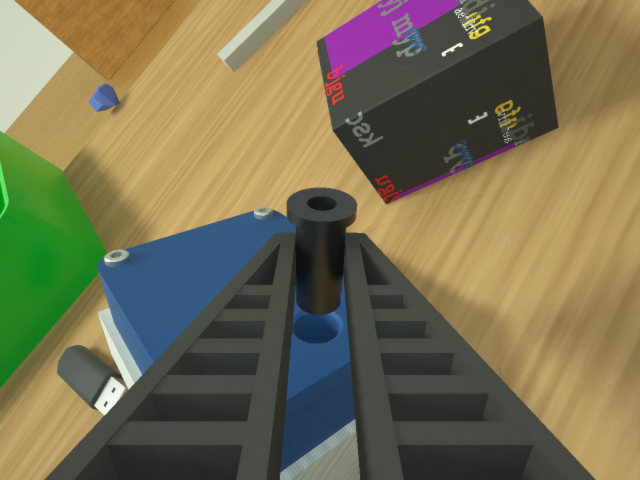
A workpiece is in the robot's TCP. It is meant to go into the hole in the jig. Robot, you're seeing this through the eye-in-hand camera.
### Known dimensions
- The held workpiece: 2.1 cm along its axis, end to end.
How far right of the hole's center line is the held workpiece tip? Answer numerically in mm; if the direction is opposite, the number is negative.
0.4
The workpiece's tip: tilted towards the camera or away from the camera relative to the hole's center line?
away
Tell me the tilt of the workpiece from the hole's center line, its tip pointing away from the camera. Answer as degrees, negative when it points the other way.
5
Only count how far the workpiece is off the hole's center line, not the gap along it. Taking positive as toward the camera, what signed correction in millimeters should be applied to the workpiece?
-5.9 mm
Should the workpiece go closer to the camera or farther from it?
Farther
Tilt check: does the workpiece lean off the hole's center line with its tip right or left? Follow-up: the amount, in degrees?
2° left
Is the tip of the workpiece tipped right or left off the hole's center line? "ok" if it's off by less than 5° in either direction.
ok
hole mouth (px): (316, 324)
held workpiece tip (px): (318, 299)
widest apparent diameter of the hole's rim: 47 px
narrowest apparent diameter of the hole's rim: 31 px
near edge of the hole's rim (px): (316, 340)
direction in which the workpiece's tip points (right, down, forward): [-0.03, 0.83, 0.55]
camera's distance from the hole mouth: 9.5 cm
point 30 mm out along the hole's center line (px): (315, 199)
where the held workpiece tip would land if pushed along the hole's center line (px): (318, 343)
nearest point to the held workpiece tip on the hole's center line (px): (316, 282)
